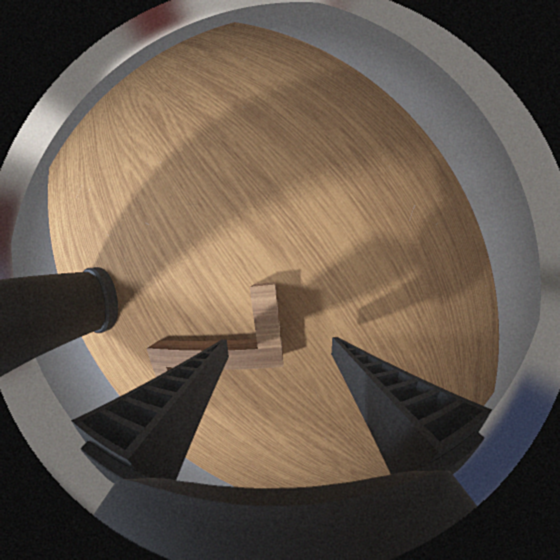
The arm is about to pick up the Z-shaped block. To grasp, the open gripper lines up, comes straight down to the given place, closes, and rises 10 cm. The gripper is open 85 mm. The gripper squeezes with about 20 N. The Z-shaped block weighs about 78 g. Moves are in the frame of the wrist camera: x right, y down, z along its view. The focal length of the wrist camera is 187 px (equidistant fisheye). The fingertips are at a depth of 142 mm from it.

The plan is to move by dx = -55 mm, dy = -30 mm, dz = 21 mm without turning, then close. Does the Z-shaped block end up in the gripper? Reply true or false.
false
